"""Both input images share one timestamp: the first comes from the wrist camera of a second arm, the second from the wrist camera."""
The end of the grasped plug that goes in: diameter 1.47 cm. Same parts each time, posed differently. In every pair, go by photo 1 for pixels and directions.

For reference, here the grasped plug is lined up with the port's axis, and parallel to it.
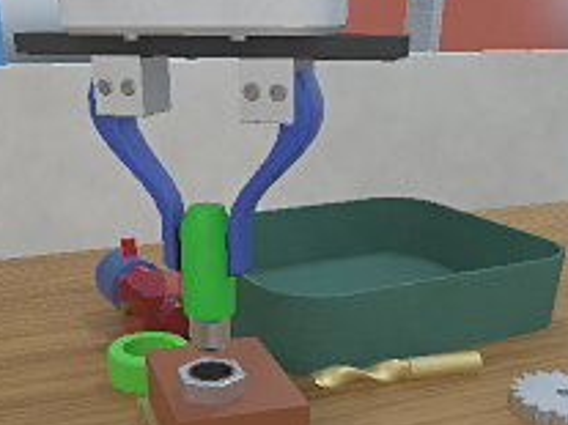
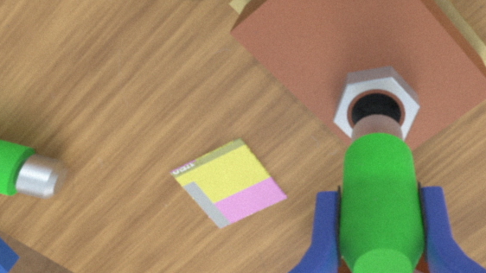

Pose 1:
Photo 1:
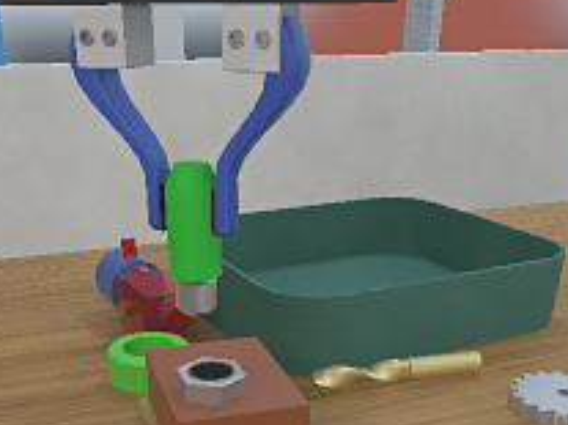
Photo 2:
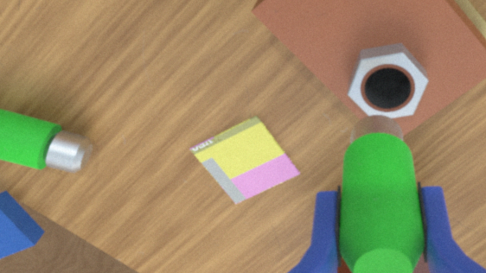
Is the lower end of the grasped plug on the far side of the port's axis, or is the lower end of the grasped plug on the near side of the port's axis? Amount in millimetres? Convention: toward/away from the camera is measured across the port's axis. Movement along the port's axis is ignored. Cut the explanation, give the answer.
far side, 1 mm

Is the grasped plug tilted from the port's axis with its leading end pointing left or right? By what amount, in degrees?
0°

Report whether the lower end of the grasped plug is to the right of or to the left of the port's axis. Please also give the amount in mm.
left, 4 mm

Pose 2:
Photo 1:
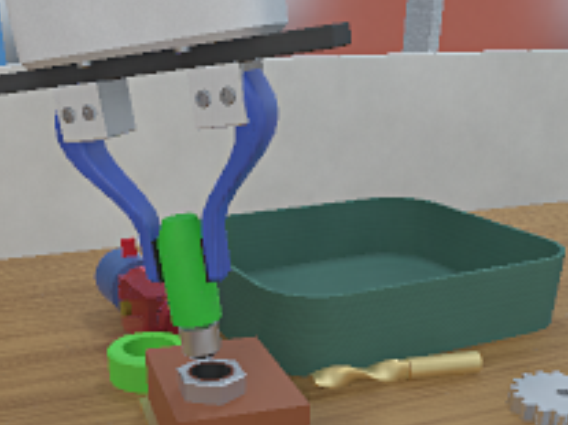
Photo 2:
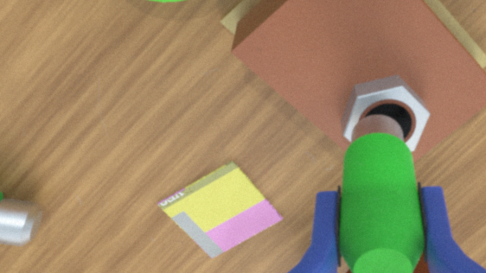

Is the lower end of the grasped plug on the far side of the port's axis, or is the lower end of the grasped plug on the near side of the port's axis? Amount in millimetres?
far side, 3 mm

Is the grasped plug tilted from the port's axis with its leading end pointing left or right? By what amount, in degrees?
right, 7°

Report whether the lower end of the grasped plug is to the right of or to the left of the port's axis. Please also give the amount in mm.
left, 3 mm

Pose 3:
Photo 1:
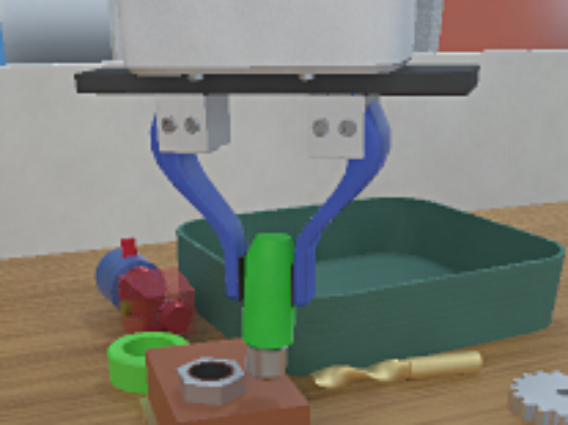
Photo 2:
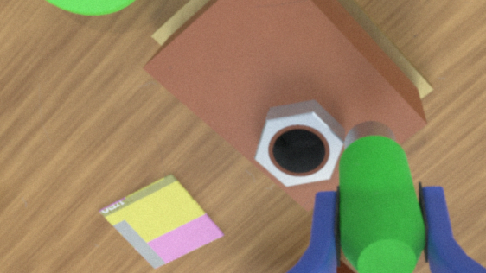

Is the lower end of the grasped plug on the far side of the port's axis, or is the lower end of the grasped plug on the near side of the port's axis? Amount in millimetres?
near side, 5 mm

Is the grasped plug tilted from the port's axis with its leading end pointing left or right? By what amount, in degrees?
left, 3°

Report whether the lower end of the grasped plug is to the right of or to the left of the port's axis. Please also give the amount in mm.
right, 20 mm
